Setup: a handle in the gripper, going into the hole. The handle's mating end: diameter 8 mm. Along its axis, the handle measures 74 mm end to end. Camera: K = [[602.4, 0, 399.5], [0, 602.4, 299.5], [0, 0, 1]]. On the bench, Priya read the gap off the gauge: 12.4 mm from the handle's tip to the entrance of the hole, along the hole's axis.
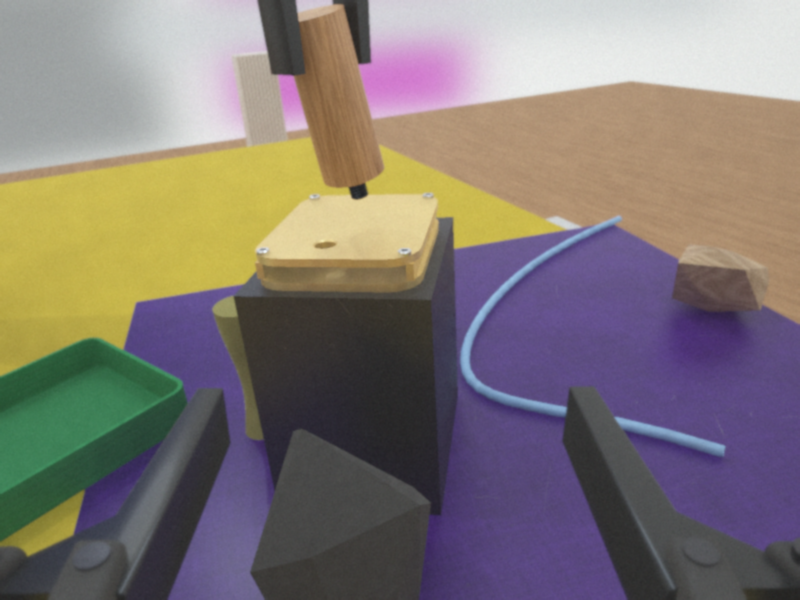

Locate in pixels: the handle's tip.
[359, 195]
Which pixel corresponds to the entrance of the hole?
[325, 244]
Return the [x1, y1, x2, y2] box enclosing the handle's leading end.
[351, 191, 368, 200]
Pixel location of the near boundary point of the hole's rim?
[325, 248]
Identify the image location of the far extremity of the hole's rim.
[325, 240]
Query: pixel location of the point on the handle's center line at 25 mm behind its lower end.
[345, 140]
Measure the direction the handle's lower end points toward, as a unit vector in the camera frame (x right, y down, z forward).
[0.21, 0.81, 0.55]
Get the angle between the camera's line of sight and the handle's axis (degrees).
67
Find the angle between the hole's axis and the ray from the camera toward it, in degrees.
69
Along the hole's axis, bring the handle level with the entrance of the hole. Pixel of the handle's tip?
[362, 223]
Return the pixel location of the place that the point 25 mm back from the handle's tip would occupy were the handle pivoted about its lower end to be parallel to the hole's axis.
[354, 137]
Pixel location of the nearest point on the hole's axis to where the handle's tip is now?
[321, 215]
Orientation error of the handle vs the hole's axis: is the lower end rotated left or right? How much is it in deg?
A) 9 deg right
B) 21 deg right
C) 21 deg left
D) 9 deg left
A
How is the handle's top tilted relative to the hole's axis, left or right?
left
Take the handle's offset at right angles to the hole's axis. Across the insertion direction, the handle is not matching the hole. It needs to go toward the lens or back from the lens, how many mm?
Toward the lens, 21 mm.
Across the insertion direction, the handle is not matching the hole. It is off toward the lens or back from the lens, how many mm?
Back from the lens, 21 mm.
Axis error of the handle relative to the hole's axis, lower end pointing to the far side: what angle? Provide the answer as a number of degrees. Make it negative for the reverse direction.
+7
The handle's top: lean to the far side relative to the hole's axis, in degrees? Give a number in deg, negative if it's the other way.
-7
